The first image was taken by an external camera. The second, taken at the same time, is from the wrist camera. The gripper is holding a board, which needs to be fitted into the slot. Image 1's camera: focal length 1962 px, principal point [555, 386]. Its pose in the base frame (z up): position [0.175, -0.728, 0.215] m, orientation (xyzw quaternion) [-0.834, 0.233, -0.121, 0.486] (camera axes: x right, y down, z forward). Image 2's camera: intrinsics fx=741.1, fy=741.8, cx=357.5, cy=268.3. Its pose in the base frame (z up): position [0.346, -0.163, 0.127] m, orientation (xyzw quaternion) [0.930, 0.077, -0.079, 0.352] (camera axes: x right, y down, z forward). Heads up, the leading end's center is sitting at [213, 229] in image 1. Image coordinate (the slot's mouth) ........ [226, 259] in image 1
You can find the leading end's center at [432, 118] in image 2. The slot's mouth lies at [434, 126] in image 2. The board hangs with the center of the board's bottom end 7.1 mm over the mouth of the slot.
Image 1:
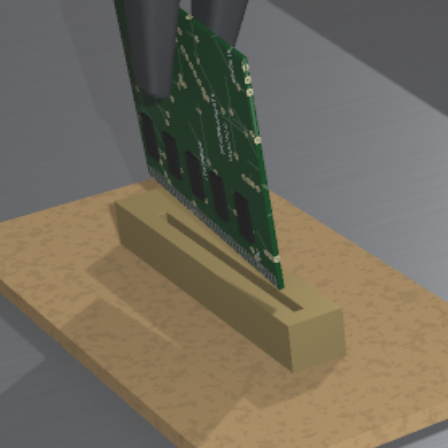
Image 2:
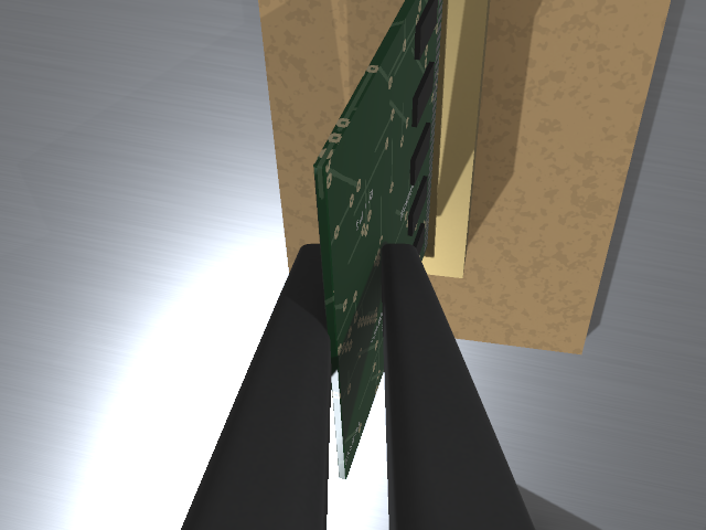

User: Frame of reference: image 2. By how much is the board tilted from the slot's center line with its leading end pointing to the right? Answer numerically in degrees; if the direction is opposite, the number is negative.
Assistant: 5

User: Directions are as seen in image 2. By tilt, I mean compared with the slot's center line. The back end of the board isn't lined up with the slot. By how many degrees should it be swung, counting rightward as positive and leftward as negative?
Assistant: +5°

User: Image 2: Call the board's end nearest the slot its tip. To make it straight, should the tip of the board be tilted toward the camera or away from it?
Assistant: The tip should be tilted 6° away from the camera.

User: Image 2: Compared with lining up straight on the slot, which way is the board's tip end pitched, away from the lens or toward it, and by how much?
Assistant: Toward the lens, 6°

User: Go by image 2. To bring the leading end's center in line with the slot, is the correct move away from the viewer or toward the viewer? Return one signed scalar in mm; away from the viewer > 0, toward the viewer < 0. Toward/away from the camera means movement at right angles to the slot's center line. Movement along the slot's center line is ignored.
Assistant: 5.9

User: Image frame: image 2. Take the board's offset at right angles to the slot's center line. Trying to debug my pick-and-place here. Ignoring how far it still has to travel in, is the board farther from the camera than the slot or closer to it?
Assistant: Closer

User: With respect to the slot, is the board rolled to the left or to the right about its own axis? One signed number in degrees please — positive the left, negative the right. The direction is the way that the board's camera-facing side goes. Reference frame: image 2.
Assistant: -1

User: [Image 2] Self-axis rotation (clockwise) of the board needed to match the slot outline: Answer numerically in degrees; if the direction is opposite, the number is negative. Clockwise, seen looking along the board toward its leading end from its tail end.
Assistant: -1
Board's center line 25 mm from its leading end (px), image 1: [199, 151]
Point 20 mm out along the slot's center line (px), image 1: [219, 193]
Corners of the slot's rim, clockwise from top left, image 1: [158, 215], [166, 212], [302, 307], [293, 310]
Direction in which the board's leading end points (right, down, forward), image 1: [0.05, 0.79, 0.61]
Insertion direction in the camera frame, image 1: [0.02, 0.87, 0.50]
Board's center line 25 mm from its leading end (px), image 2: [403, 188]
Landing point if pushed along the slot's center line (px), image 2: [435, 103]
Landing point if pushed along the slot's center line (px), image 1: [216, 251]
